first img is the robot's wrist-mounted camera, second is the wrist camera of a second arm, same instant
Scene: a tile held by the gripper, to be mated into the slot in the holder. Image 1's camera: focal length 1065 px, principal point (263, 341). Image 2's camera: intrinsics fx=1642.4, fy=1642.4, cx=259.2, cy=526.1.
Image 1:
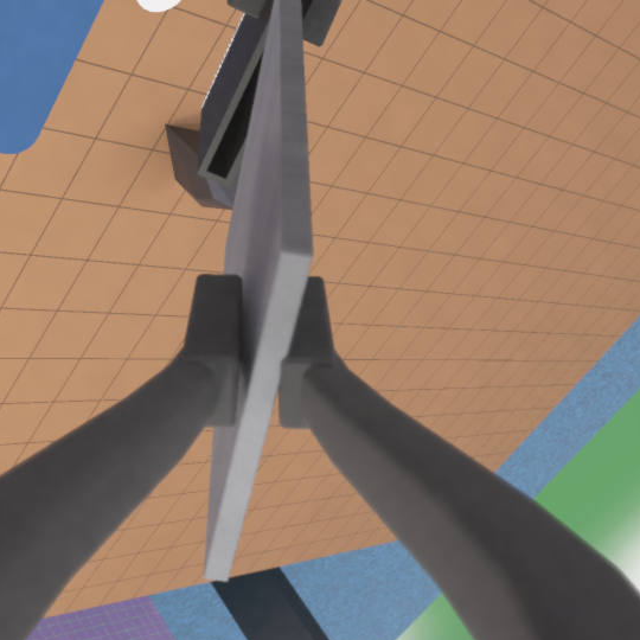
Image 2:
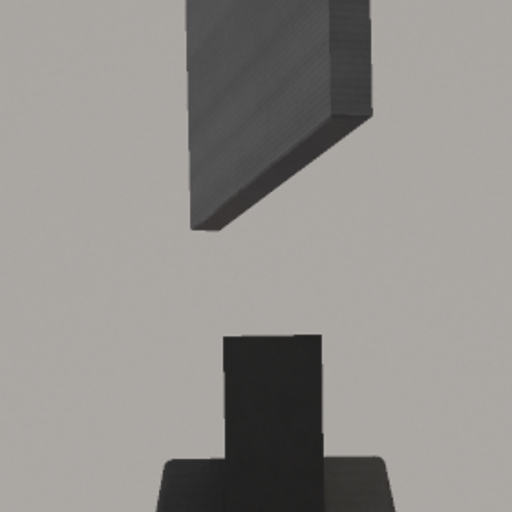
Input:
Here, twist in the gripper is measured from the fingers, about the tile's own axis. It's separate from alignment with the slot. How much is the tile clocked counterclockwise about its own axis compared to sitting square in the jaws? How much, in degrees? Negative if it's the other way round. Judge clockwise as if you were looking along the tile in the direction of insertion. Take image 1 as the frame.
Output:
-10
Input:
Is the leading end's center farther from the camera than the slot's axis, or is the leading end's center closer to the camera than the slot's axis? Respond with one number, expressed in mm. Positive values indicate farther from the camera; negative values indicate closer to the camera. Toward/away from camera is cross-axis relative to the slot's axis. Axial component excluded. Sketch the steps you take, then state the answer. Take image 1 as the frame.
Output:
Image 1: leading end at (259, 122), slot at (275, 50)
Image 2: leading end at (266, 184), slot at (272, 338)
Let g be the gap along the axis, d the offset away from image 1's camera, and s the offset to the right in image 1
s ≈ -3.8 mm
In image 1 it looks 11.6 mm out along the axis: 0.33 g + 0.94 d + 0.03 s = 11.6
In image 2 it looks 13.9 mm out along the axis: 1.0 g - 0.01 d = 13.9
Solving: g = 14.0 mm, d = 7.6 mm
Final answer: 7.6
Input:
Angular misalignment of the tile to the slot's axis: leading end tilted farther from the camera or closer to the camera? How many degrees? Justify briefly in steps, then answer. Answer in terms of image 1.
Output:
Leading end at (259, 122)
50 mm back along its center line: (254, 292)
If it were straight, that would be at (266, 268)
The difference has a component of 24.8 px farther from the camera
At about 6.3 px/mm, that's 24.8 / 6.3 = 3.9 mm
Its rear end leans asin(3.9 / 50) = 4° that way, so its leading end points closer to the camera
Final answer: Closer, 4°
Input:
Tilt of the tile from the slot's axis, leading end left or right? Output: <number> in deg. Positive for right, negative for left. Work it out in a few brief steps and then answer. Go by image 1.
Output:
Leading end at (259, 122)
50 mm back along its center line: (254, 292)
If it were straight, that would be at (266, 268)
The difference has a component of 13.6 px left
At about 7.34 px/mm, that's 13.6 / 7.34 = 1.9 mm
Its rear end leans asin(1.9 / 50) = 2° that way, so its leading end points right
Final answer: 2
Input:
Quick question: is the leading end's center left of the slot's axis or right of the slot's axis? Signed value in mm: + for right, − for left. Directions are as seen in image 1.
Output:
-3.8
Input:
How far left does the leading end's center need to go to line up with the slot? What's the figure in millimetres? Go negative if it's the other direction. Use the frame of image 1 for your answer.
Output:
-3.8
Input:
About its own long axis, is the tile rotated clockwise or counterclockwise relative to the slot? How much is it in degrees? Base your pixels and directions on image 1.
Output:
Counterclockwise, 14°
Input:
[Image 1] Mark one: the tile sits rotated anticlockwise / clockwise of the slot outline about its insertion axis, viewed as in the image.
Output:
anticlockwise
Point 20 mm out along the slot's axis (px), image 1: (279, 91)
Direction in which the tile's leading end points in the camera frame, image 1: [0.01, -0.63, 0.78]
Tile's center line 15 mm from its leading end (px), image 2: (262, 18)
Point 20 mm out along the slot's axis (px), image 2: (268, 102)
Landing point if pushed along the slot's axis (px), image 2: (268, 339)
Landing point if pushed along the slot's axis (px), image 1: (257, 92)
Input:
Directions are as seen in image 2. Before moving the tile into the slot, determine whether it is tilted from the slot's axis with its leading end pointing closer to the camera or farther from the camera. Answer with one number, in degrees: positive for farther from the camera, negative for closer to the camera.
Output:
-5
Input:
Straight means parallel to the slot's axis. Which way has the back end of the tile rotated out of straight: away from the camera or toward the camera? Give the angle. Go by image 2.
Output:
Away from the camera, 5°
